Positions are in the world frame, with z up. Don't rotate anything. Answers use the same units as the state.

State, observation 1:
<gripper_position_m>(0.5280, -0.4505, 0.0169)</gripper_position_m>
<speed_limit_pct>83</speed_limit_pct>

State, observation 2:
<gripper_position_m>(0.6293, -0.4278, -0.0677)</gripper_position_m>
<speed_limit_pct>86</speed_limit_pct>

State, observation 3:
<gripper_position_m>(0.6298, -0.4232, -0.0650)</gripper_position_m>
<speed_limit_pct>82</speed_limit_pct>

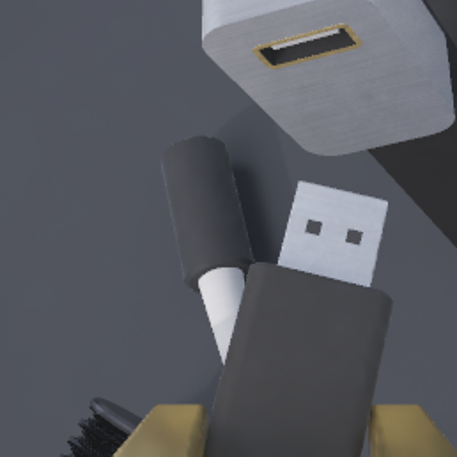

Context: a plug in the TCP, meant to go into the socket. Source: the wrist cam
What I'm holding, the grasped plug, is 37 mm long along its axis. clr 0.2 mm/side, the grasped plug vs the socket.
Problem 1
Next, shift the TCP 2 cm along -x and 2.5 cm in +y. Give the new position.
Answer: (0.6098, -0.3982, -0.0650)

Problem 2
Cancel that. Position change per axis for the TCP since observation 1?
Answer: (0.1018, 0.0273, -0.0819)

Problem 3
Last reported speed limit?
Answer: 82%

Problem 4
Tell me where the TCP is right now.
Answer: (0.6298, -0.4232, -0.0650)
